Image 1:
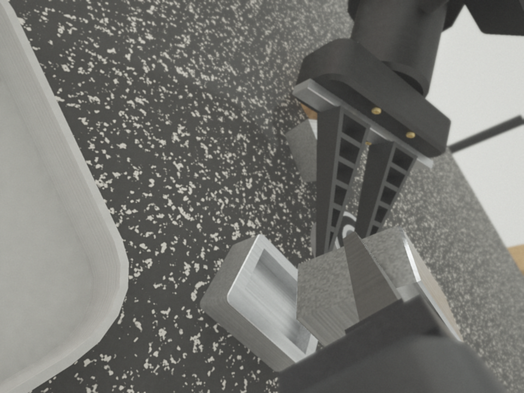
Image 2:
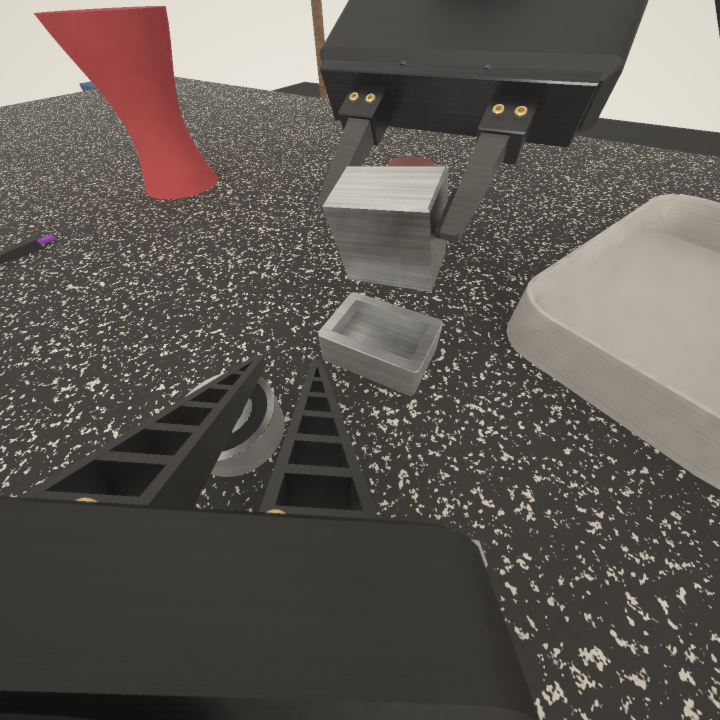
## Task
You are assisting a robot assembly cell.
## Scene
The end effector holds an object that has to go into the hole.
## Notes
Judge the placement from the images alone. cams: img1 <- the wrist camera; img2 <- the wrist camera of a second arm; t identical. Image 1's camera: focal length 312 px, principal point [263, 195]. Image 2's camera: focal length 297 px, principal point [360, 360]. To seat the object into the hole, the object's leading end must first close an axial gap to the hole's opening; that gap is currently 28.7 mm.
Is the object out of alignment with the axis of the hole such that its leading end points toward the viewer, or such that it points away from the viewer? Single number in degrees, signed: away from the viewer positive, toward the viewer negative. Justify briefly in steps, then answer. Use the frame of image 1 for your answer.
If it were straight, the object would be seen about 53° from end-on
It's seen about 66° from end-on
Its back end leans 66 - 53 = 13° away from the viewer, so its leading end points toward the viewer
Answer: -13

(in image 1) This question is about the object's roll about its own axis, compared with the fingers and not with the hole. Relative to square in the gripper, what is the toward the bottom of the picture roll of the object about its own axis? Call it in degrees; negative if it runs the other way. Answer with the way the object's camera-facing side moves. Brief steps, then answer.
Across its leading end, its midline runs from [323, 296] to [325, 347]
Square in the fingers, that would run from [324, 298] to [324, 346]
So it's rolled about 5° toward the bottom of the picture
Answer: 5

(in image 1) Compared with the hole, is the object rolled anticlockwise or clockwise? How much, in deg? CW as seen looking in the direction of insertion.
Anticlockwise, 5°

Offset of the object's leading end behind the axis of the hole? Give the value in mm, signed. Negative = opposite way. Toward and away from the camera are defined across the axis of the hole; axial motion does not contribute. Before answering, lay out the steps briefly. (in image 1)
Image 1: leading end at [324, 320], hole at [284, 300]
Image 2: leading end at [396, 267], hole at [380, 327]
Let g be the gap along the axis, d the offset away from image 1's camera, and s the offset downward in image 1
s ≈ 10.5 mm
In image 1 it looks 14.0 mm out along the axis: 0.73 g + 0.68 d - 0.03 s = 14.0
In image 2 it looks 6.4 mm across the axis (right is positive): -0.96 d - 0.27 s = 6.4
Solving: g = 28.6 mm, d = -9.6 mm
Answer: -9.6

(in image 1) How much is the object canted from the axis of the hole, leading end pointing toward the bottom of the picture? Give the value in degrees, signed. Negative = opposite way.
8
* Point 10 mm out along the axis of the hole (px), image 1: [299, 297]
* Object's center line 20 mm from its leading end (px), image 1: [372, 306]
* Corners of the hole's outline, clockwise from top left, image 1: [264, 248], [319, 303], [305, 354], [241, 296]
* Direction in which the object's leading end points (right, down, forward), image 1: [-0.79, 0.43, 0.43]
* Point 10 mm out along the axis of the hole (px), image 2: [381, 313]
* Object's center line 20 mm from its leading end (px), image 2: [391, 234]
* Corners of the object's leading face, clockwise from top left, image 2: [367, 247], [442, 255], [430, 291], [351, 279]
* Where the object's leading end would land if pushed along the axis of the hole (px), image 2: [392, 311]
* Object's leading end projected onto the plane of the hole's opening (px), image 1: [273, 326]

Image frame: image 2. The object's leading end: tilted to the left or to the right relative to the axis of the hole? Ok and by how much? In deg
Right, 10°

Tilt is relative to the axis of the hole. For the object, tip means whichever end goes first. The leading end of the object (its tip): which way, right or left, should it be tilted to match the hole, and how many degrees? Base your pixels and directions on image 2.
Left, 10°
